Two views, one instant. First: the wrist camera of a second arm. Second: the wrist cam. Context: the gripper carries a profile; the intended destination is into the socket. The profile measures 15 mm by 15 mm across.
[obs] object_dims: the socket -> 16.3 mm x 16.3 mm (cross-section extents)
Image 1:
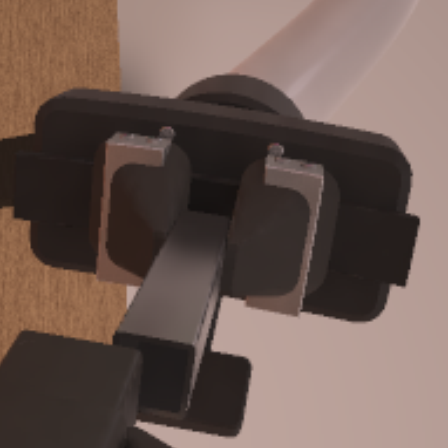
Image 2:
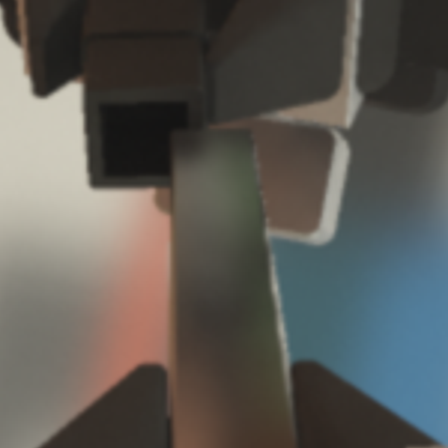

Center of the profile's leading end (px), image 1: (150, 376)
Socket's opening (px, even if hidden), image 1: (77, 391)
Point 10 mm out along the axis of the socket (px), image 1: (90, 363)
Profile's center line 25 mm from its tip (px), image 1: (168, 328)
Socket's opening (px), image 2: (145, 140)
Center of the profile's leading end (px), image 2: (211, 166)
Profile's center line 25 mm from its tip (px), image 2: (216, 227)
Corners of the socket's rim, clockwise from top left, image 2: (98, 103), (188, 101), (189, 175), (103, 177)
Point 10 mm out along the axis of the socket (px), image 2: (144, 168)
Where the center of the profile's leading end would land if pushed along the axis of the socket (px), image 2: (210, 154)
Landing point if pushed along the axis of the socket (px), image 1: (145, 388)
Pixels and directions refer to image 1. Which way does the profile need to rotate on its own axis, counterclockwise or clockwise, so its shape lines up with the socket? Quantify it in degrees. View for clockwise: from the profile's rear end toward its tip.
0°
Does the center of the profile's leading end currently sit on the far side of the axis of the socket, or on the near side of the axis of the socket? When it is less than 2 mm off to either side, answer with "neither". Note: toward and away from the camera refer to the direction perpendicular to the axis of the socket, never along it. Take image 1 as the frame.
Near side
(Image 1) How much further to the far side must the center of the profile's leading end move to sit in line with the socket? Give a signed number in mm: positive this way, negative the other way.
6.3
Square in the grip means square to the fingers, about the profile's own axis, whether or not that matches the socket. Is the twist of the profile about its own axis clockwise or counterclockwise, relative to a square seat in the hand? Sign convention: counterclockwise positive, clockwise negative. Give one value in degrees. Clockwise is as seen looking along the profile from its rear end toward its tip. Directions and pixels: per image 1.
0
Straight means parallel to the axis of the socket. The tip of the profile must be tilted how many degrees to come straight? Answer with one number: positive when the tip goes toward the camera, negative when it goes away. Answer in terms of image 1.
-8°
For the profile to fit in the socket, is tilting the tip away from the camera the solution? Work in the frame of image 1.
Yes
